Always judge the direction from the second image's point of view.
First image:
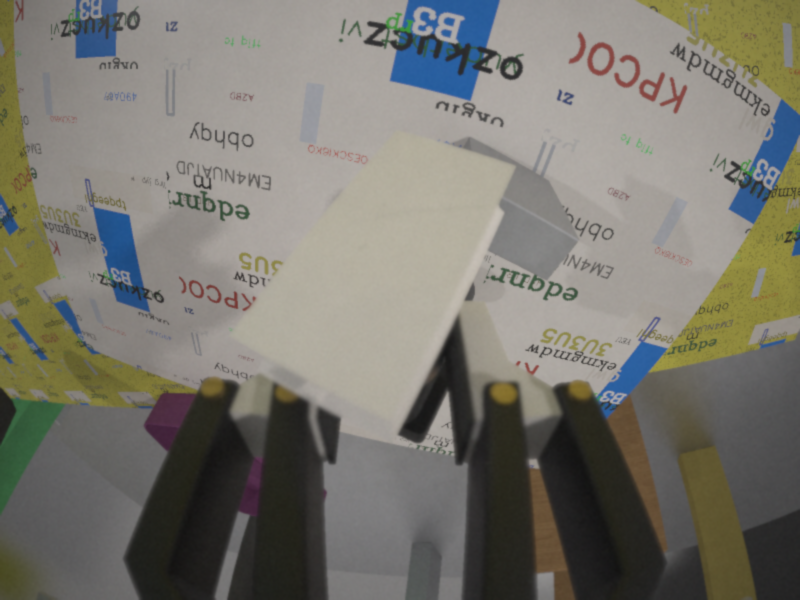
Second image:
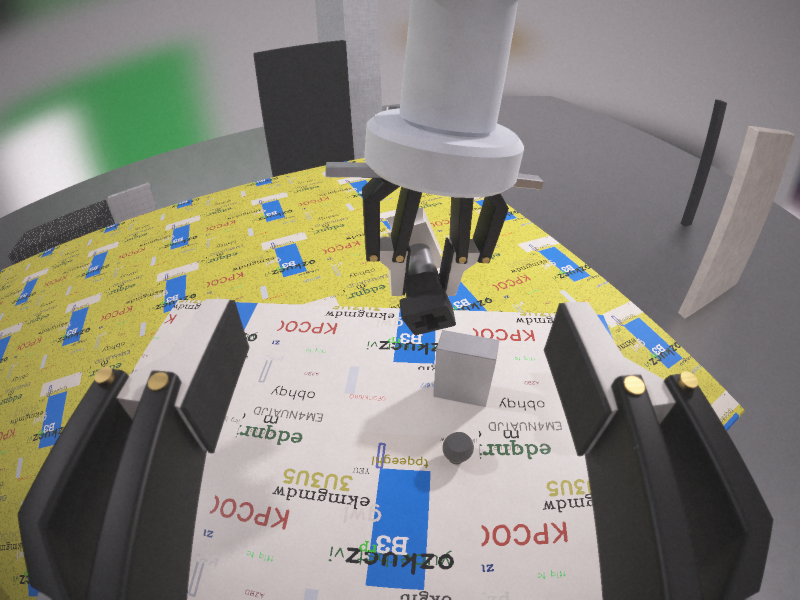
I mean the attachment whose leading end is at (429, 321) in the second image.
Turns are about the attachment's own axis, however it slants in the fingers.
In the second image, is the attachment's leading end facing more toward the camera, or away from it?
Toward
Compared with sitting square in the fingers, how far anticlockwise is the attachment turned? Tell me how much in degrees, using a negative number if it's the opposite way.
26
